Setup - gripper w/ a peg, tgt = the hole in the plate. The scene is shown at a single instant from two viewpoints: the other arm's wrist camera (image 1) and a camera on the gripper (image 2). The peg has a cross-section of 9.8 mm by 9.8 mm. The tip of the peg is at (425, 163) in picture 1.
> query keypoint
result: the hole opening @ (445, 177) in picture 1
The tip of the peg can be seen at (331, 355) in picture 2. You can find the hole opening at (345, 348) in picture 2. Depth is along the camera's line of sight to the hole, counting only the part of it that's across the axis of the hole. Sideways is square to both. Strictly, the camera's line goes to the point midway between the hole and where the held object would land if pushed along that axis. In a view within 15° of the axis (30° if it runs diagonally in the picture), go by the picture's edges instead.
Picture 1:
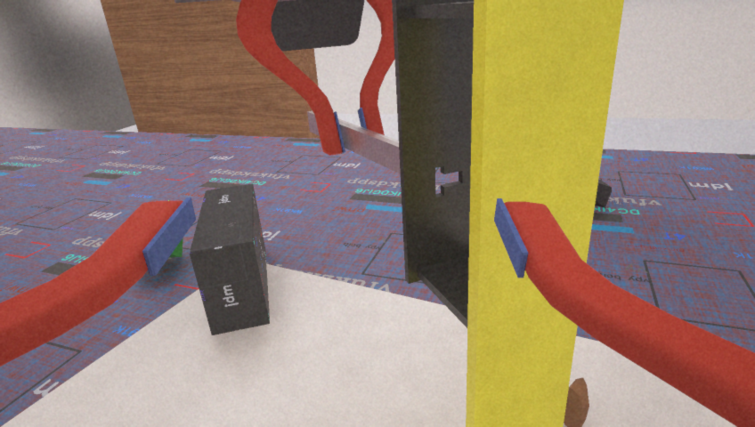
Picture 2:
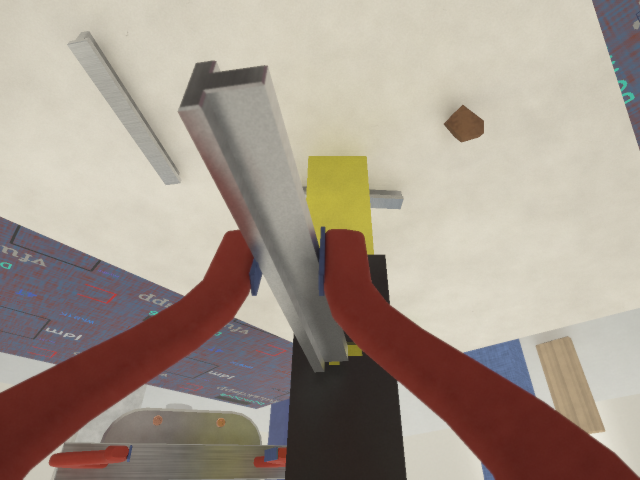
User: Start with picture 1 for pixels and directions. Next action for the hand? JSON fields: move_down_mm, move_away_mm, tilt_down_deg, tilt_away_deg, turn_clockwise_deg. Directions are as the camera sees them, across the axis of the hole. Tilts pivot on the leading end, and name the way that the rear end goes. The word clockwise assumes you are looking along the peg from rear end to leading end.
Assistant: {"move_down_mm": 0.8, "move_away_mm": 5.9, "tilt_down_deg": -5, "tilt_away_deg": 7, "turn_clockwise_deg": 0}
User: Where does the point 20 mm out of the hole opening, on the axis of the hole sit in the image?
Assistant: (417, 161)
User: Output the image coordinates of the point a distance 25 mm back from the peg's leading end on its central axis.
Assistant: (386, 147)
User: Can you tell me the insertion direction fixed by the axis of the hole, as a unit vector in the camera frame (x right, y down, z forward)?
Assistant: [0.38, 0.36, -0.85]
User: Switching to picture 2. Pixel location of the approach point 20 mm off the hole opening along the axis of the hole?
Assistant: (347, 320)
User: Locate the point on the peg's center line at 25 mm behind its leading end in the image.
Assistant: (317, 317)
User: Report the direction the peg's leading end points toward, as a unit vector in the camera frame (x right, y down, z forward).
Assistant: [0.15, 0.59, 0.79]
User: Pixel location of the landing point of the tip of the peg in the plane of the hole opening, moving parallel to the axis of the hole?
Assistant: (331, 361)
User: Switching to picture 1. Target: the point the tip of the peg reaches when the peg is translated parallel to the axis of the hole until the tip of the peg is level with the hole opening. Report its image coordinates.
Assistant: (433, 168)
